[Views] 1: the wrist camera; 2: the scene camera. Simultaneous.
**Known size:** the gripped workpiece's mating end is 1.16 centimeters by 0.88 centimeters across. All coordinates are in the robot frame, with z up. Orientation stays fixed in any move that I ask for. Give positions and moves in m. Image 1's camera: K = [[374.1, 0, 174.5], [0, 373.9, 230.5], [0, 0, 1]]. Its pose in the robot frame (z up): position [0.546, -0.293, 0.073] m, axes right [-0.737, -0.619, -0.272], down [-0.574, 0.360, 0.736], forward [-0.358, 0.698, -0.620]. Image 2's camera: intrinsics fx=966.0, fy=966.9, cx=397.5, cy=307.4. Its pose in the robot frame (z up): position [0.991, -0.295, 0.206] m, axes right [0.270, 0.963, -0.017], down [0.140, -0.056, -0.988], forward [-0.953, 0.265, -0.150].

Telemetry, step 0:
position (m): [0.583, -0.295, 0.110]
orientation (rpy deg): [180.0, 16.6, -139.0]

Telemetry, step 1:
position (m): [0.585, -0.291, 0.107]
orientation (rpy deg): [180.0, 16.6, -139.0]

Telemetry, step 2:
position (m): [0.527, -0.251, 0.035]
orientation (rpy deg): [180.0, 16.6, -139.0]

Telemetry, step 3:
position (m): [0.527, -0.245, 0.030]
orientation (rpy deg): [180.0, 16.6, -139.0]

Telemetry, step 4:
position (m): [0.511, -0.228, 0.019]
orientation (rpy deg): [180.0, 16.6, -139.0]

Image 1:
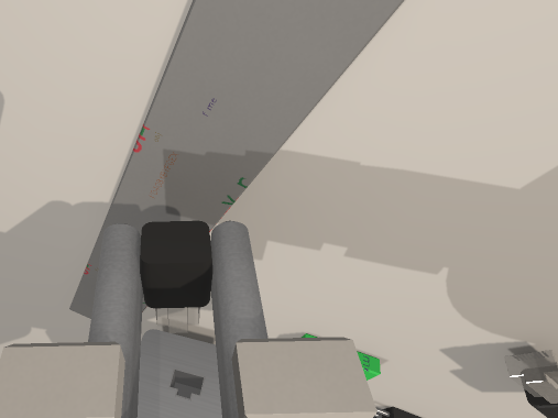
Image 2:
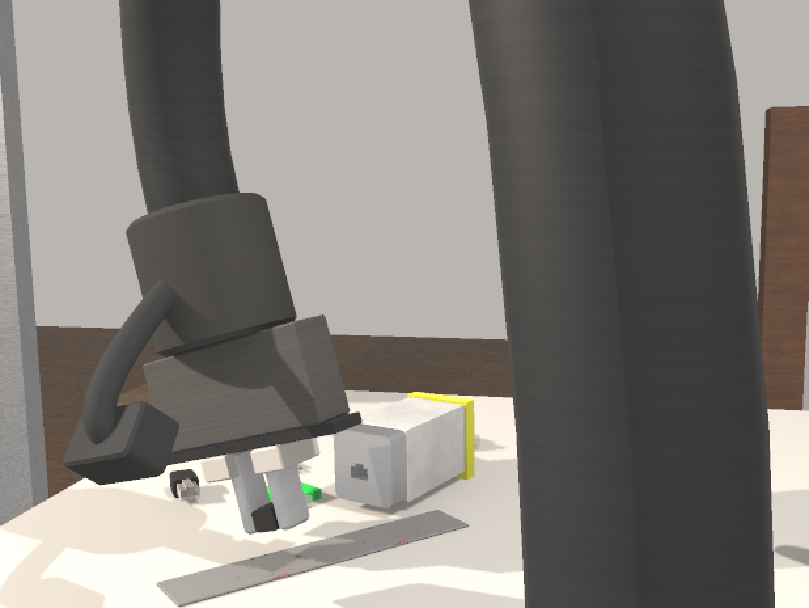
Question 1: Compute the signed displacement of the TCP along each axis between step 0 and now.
[-0.072, 0.067, -0.091]
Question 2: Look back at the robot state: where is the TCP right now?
[0.511, -0.228, 0.019]
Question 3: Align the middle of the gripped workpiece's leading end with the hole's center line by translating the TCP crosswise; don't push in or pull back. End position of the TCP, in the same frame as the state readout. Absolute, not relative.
[0.509, -0.230, 0.019]
